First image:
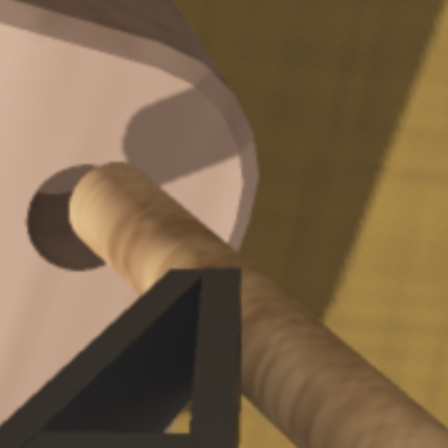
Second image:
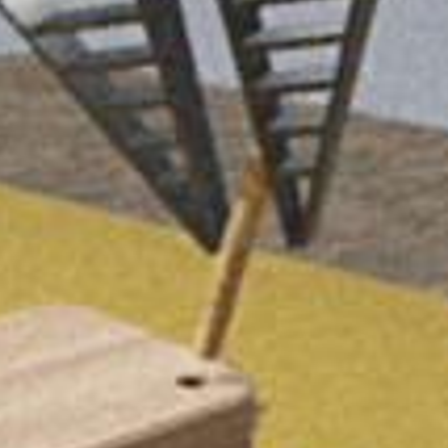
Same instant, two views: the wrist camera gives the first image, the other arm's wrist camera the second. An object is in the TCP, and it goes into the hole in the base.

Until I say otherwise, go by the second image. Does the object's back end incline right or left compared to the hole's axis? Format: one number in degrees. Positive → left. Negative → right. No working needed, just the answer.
-12
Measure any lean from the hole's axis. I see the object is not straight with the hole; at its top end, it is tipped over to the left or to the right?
It is tipped to the right.
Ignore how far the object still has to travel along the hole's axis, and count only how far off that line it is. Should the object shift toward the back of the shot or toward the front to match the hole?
Toward the front
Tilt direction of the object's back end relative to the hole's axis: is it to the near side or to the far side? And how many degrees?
8° to the near side
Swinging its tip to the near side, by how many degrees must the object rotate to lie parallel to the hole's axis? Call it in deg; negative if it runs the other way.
8
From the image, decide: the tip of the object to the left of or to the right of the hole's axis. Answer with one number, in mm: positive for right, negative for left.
2.2
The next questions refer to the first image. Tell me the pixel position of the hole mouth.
[83, 218]
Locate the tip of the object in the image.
[110, 203]
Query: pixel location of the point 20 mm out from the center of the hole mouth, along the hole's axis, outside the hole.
[130, 349]
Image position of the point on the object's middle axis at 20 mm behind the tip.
[254, 333]
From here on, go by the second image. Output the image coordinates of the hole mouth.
[193, 381]
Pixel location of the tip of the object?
[205, 353]
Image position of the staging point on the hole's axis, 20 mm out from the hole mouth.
[197, 285]
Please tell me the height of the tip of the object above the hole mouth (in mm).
5.1
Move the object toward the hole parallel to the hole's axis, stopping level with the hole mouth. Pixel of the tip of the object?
[204, 377]
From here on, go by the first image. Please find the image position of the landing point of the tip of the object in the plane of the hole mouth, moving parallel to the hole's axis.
[99, 175]
